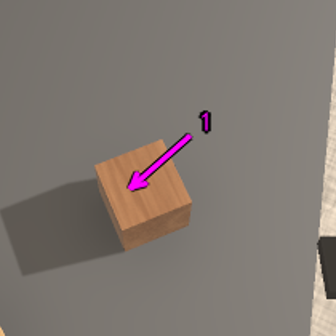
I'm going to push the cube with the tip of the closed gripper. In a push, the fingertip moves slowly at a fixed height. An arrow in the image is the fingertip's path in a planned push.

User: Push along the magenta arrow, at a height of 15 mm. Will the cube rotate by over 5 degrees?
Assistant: Yes
